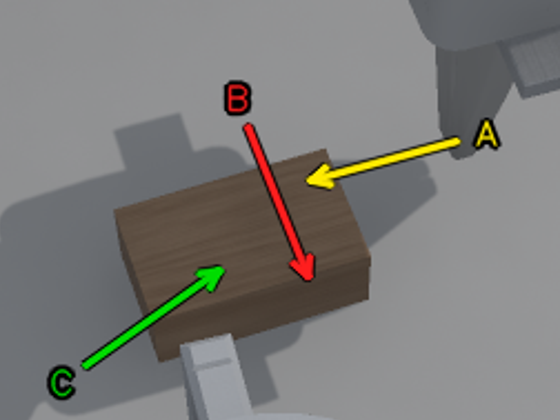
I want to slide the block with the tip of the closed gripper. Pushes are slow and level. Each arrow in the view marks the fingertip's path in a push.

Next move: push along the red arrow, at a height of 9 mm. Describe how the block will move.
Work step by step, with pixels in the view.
The push goes from [248, 127] to [308, 276].
In the view, it goes mostly down.
The center of mass is at [242, 255]. Projected to the push's height, it's at [242, 260].
The push's line passes right of the center of mass.
Pushing down, right of the center of mass, turns it clockwise.
Answer: It slides, and turns clockwise by about 50° (seen from above).
